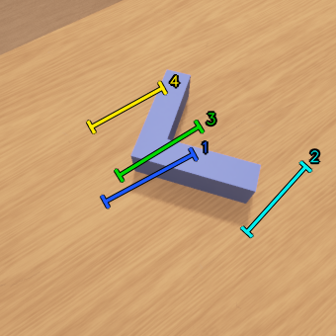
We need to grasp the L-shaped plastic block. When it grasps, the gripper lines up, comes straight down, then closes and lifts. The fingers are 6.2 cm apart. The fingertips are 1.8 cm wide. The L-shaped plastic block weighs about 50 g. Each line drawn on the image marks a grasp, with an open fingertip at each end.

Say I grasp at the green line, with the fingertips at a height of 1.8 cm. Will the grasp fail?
No
